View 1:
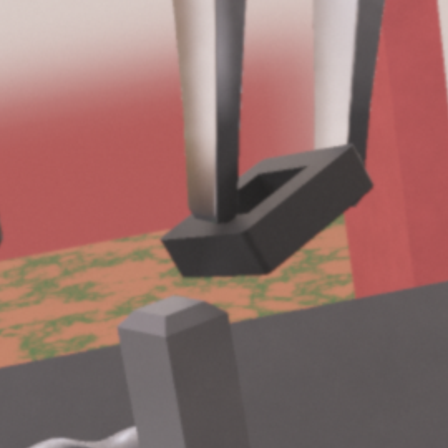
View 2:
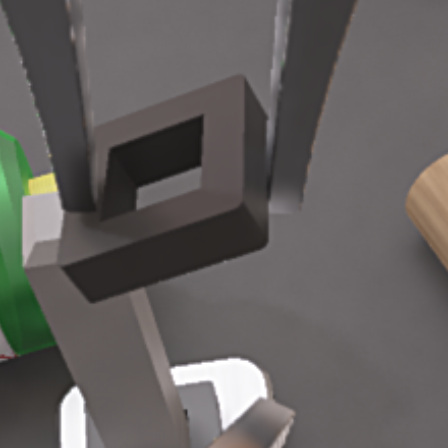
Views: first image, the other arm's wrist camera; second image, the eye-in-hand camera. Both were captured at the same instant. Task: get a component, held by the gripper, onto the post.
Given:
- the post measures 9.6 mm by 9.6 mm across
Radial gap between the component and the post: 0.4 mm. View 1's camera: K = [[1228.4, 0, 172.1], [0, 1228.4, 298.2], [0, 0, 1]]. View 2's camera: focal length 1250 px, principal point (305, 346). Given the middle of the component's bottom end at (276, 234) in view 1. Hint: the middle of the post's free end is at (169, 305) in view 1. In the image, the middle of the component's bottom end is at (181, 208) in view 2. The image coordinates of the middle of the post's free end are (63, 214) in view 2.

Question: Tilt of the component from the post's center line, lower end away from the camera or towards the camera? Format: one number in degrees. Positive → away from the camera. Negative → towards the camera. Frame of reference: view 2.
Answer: -13
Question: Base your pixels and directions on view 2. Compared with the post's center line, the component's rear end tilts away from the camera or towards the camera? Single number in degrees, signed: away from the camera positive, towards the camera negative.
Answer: 13
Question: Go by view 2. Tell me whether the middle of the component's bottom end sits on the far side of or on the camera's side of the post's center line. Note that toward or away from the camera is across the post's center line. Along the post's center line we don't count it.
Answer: camera's side
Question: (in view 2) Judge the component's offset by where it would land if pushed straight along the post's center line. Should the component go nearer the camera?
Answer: No
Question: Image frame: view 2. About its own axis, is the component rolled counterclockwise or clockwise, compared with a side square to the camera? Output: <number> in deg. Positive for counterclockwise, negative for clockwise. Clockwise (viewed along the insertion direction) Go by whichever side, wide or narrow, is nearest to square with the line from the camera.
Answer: -26
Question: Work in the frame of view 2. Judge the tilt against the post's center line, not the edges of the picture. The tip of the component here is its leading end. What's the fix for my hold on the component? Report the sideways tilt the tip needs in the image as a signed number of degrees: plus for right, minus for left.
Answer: -16°
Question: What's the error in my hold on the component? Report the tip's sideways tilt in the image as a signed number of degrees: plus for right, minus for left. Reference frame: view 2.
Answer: 16°
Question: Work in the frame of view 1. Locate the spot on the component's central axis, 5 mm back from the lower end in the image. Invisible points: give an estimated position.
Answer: (256, 198)
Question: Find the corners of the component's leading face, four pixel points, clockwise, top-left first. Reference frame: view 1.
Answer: (180, 279), (283, 197), (378, 185), (268, 277)
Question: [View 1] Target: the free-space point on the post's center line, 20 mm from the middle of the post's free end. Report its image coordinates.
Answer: (140, 139)
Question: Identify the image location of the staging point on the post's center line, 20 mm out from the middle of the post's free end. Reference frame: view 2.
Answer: (10, 76)
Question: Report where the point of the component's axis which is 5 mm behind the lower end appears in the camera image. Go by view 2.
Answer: (156, 173)
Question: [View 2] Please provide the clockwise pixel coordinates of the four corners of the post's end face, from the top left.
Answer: (34, 196), (91, 187), (93, 232), (35, 242)
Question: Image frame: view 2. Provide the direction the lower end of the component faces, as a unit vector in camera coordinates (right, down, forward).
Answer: [0.39, 0.59, 0.71]
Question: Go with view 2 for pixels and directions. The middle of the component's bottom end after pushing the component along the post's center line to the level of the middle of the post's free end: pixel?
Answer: (190, 244)
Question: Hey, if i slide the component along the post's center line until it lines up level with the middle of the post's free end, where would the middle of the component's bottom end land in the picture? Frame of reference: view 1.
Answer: (283, 280)
